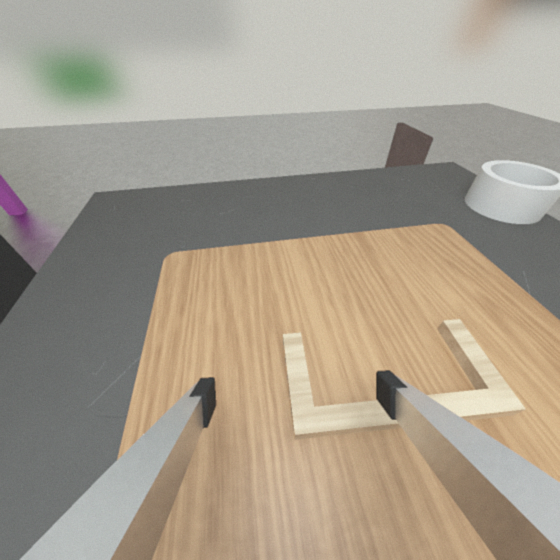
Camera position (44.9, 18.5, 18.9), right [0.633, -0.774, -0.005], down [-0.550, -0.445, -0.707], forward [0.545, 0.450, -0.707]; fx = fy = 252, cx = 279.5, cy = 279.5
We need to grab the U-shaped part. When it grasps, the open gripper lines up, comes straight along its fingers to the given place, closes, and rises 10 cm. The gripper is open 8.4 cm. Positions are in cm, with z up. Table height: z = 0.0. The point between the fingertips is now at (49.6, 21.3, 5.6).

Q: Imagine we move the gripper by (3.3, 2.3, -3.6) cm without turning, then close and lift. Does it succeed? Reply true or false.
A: false

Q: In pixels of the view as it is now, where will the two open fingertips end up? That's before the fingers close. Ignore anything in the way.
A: (239, 355) and (352, 350)

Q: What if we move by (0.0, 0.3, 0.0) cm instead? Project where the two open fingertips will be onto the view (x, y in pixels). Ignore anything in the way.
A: (212, 387) and (370, 381)

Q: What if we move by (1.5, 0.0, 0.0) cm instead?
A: (236, 370) and (387, 364)

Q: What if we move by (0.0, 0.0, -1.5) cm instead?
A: (220, 402) and (368, 395)
